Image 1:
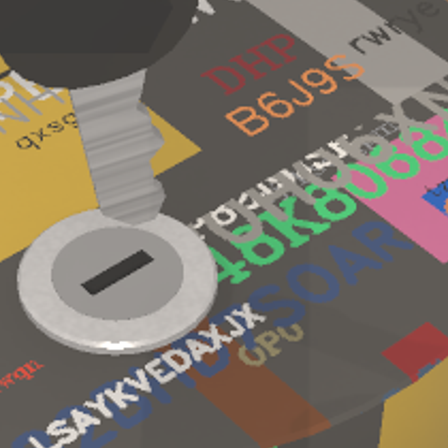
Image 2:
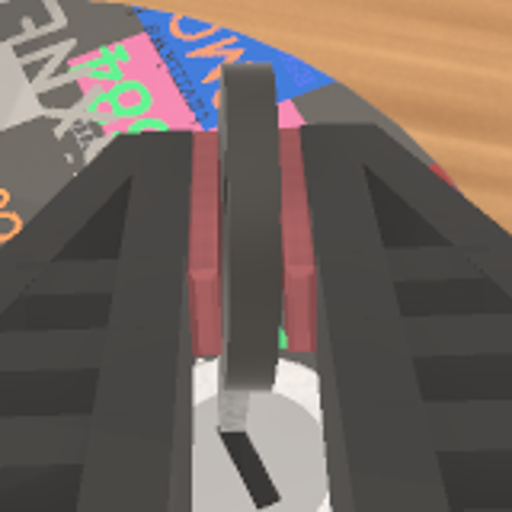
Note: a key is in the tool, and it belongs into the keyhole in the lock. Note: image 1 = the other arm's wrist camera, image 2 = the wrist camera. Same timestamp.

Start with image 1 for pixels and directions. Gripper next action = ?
Swing the key's back end 7 degrees to the right and 6 degrees away from the viewer, pivoting on its tip. Roll it 23 degrees anticlockwise, as seen from its back end. Shift the key 2.8 mm to the left and 2.0 mm toward the viewer. Then slide it straight in.
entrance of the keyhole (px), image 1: [117, 272]
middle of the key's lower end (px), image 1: [142, 215]
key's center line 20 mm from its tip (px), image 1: [110, 79]
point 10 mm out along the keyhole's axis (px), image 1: [114, 203]
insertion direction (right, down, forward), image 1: [-0.05, 0.65, 0.76]
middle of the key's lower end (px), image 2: [229, 394]
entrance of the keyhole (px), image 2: [248, 463]
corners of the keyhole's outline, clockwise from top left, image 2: [215, 427], [238, 417], [282, 500], [257, 511]
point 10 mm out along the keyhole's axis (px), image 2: [245, 408]
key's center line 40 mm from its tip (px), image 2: [253, 156]
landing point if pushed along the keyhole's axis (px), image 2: [232, 429]
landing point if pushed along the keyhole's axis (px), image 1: [143, 258]
